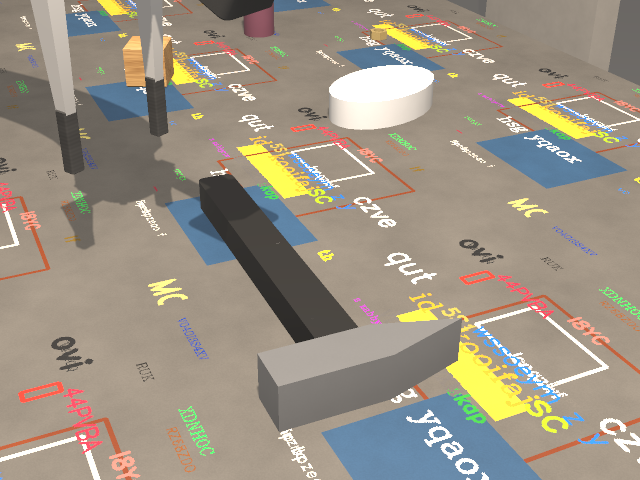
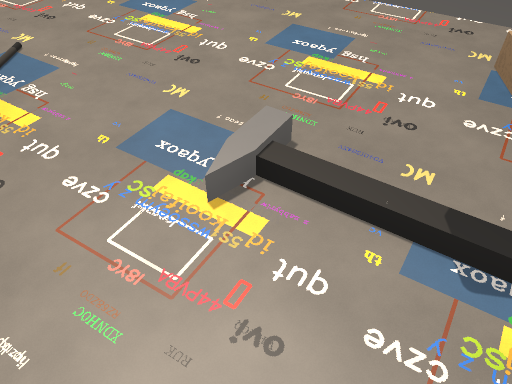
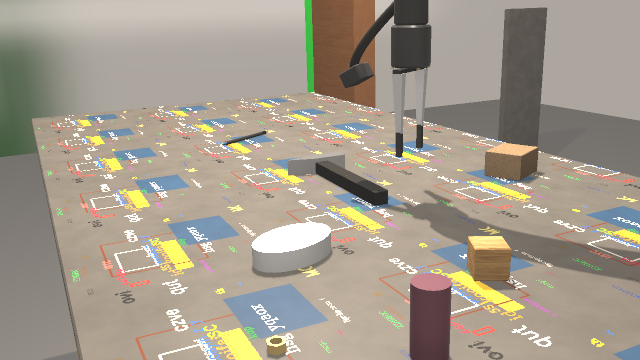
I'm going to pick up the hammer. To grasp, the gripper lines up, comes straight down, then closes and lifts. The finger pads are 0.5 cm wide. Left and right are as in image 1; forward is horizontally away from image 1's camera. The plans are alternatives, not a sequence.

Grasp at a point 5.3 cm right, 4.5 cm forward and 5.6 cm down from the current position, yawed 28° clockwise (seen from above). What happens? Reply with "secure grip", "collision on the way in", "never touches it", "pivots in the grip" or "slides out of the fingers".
pivots in the grip

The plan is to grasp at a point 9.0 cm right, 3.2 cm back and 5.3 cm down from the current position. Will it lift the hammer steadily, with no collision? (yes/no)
no

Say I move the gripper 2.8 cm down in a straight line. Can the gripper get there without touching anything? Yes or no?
Yes
